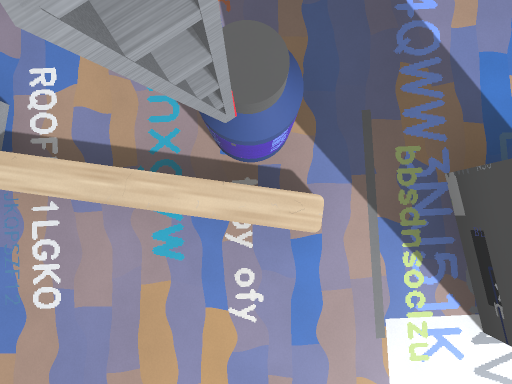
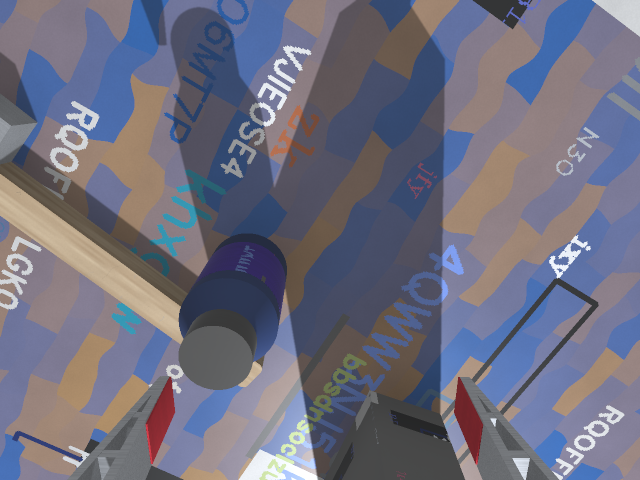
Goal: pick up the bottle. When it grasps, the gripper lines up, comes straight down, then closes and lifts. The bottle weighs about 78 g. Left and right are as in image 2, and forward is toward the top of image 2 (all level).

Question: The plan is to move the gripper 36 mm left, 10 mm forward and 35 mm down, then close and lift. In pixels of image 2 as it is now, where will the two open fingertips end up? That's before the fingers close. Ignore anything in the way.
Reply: (110, 323) and (349, 324)

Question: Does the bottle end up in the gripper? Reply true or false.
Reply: true
